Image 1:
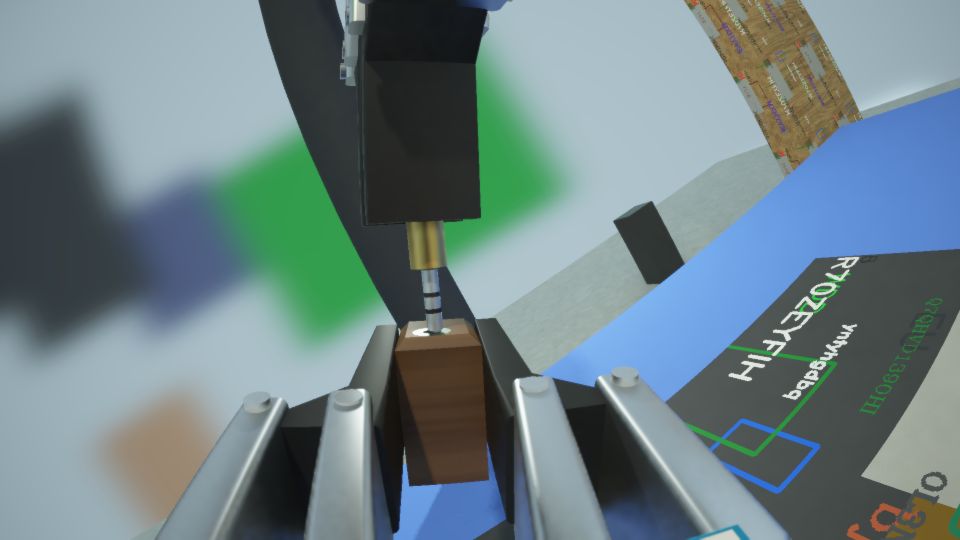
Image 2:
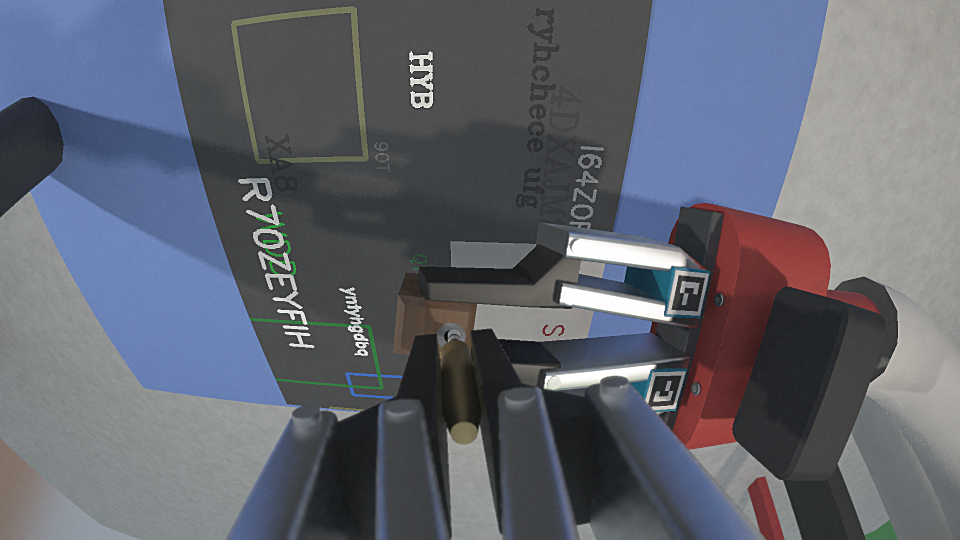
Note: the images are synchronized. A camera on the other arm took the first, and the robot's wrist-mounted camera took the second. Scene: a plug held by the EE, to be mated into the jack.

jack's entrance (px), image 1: (431, 331)
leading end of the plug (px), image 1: (435, 331)
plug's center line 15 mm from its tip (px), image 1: (428, 262)
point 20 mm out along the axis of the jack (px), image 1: (426, 239)
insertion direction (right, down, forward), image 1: [0.05, 1.00, 0.08]
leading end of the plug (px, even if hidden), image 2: (453, 334)
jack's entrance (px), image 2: (450, 336)
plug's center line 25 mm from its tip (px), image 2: (457, 371)
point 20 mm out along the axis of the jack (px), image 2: (453, 362)
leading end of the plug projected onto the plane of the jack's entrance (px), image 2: (453, 334)
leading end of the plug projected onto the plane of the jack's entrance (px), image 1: (435, 332)

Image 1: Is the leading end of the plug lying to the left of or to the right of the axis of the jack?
right

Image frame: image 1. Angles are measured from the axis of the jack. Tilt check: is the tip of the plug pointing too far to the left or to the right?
right
